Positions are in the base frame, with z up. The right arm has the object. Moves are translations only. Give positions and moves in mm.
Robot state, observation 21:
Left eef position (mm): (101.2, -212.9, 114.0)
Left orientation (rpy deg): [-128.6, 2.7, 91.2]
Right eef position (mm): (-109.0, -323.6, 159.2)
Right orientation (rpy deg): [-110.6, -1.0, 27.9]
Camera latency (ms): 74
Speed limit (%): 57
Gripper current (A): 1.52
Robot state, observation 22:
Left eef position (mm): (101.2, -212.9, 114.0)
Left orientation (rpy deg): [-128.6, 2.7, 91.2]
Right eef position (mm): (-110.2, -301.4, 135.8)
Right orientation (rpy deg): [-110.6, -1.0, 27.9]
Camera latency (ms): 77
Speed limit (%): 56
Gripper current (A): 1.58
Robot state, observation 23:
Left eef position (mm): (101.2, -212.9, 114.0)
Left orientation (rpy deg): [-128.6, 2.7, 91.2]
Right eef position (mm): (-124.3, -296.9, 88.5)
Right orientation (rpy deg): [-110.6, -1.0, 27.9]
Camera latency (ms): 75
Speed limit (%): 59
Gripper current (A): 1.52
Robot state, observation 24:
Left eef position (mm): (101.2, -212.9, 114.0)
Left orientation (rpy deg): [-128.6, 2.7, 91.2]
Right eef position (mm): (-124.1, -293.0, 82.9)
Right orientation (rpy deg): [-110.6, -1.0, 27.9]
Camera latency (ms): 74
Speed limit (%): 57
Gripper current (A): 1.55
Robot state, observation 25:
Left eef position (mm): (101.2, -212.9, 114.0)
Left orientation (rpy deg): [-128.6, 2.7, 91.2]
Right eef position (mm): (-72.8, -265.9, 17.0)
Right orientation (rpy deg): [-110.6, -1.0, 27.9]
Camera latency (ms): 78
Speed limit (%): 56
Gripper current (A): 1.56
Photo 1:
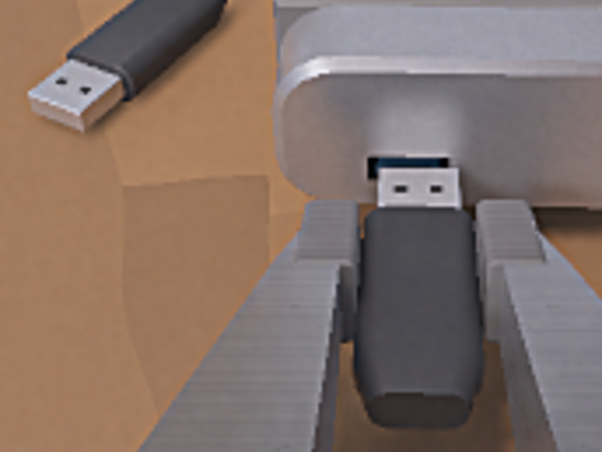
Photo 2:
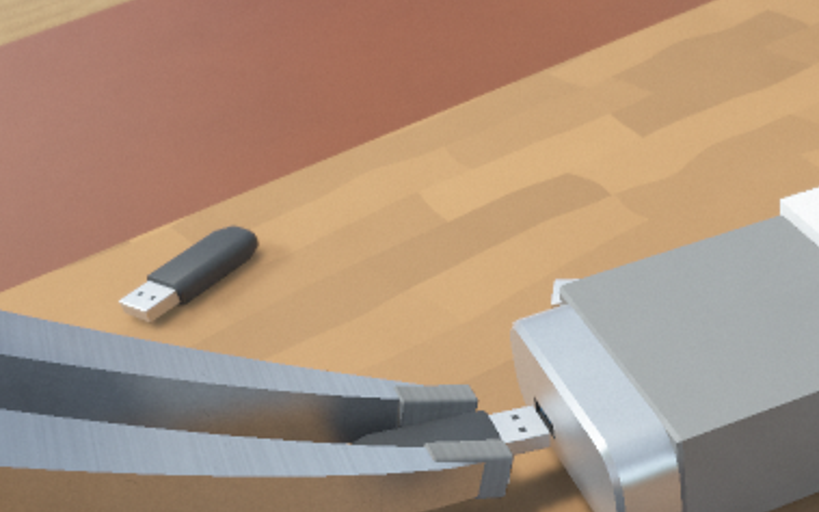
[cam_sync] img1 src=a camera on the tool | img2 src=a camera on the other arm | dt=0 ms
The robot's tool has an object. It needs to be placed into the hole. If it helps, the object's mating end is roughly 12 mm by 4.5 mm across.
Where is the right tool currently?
(-72.8, -265.9, 17.0)
